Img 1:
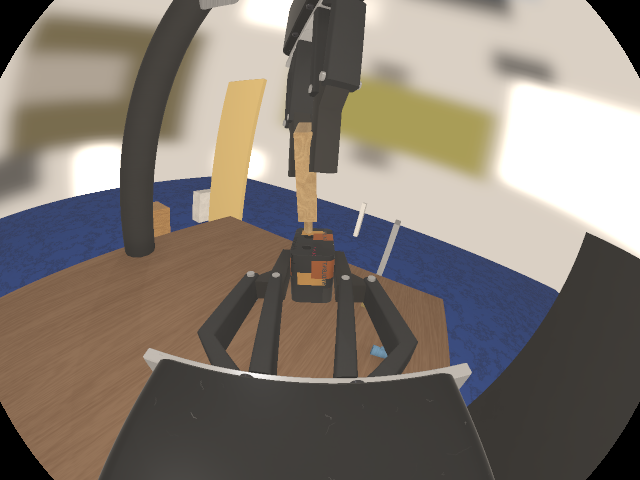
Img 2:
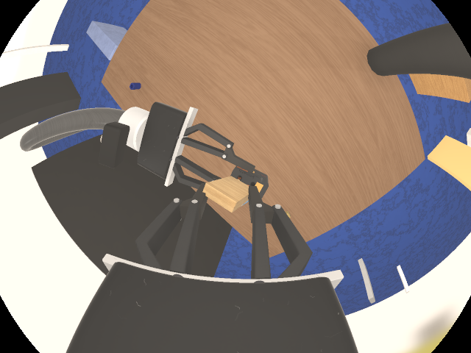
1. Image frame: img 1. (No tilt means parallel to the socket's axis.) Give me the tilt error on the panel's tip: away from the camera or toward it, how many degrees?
Away from the camera, 16.2°
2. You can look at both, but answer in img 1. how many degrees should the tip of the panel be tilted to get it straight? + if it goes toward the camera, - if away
+16.2°
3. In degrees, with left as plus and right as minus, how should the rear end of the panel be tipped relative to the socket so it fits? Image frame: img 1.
-2.4°
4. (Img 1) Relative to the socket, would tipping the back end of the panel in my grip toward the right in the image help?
Yes
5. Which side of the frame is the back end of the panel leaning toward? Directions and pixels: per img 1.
Left
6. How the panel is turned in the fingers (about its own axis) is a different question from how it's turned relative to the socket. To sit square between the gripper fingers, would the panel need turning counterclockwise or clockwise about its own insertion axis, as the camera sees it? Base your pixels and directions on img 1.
Counterclockwise
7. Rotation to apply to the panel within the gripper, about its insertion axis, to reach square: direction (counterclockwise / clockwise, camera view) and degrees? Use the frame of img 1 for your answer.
counterclockwise, 21.3°
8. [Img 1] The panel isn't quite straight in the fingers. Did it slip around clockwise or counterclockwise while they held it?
It slipped around clockwise, 21.3 degrees.
